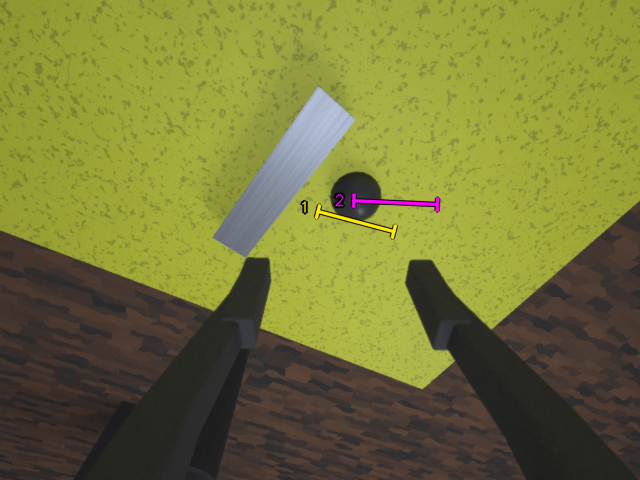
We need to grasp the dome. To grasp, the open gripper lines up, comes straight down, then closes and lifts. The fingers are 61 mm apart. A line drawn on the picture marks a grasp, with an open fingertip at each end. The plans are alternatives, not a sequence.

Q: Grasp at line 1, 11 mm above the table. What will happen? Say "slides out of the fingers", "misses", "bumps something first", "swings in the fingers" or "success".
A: slides out of the fingers

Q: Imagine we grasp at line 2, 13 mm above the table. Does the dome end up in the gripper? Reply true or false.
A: false

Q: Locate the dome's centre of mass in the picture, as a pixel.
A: (356, 200)
